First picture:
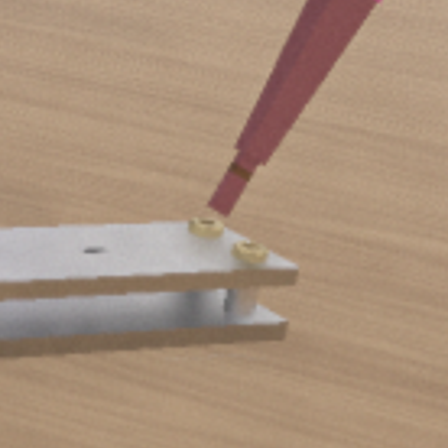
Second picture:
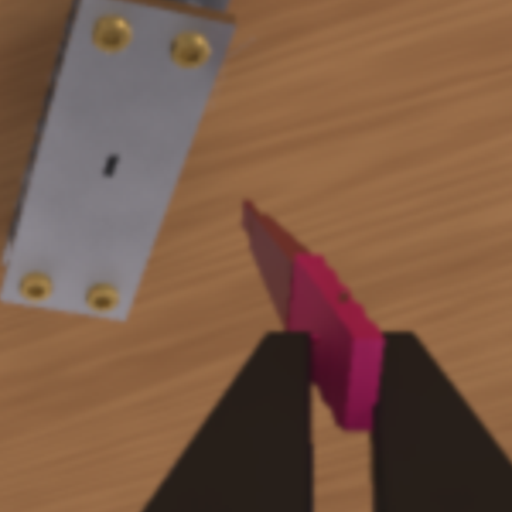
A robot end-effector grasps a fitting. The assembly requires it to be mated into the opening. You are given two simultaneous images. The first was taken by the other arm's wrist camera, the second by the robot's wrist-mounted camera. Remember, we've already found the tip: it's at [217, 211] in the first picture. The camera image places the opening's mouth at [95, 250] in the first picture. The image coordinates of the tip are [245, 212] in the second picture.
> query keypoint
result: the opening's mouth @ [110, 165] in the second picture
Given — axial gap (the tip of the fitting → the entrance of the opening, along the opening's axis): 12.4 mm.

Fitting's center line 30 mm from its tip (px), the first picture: [324, 29]
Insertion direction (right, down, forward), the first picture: [-0.10, 0.95, 0.30]
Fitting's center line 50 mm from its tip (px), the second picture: [330, 337]
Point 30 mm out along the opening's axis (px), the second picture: [110, 303]
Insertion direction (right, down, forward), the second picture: [-0.10, -0.76, 0.64]
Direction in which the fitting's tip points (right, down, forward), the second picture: [-0.24, -0.41, 0.88]
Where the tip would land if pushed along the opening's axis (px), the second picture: [240, 159]
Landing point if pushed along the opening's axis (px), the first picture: [202, 292]
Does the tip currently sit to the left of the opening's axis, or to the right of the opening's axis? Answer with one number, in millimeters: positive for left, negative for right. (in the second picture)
-20.5
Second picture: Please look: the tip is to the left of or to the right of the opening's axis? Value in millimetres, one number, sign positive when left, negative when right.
-20.5
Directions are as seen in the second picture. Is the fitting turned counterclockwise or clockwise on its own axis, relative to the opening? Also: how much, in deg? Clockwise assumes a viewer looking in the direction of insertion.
Can't tell exactly from this view: somewhere between 6 deg counterclockwise and 47 deg counterclockwise. A closer look or another angle would help.
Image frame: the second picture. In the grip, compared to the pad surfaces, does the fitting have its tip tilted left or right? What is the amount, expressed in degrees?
Left, 14 deg
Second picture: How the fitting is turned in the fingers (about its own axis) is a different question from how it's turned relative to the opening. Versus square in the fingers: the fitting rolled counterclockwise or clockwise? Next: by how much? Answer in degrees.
Can't tell exactly from this view: probably between 41 deg clockwise and 0 deg. A closer look or another angle would help.
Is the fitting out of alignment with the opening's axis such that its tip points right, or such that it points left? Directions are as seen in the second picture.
Left
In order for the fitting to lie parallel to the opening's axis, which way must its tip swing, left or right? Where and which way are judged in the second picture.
Right
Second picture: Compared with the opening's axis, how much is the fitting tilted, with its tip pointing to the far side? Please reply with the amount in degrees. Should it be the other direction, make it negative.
25
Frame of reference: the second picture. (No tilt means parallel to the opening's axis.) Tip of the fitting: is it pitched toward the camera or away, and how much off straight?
Away, 25°
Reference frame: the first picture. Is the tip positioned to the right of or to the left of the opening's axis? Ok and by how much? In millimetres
Right, 16.6 mm
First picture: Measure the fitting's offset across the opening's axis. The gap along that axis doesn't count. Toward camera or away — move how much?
12.0 mm away from the camera.
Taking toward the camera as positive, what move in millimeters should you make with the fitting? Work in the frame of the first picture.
-12.0 mm
